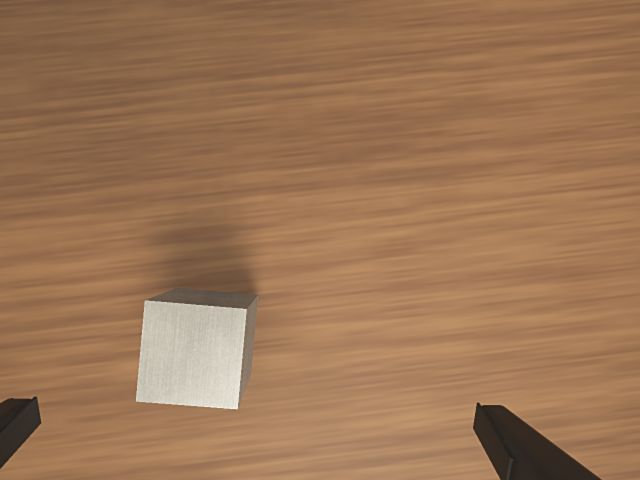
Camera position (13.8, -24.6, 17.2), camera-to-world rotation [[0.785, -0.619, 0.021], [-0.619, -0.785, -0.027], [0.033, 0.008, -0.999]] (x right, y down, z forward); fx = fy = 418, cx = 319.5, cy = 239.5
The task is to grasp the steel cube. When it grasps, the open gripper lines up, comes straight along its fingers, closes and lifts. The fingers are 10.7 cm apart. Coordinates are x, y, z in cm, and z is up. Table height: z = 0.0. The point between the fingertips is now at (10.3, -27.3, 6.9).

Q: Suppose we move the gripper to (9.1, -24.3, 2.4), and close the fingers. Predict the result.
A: It's held firmly, and lifts cleanly.
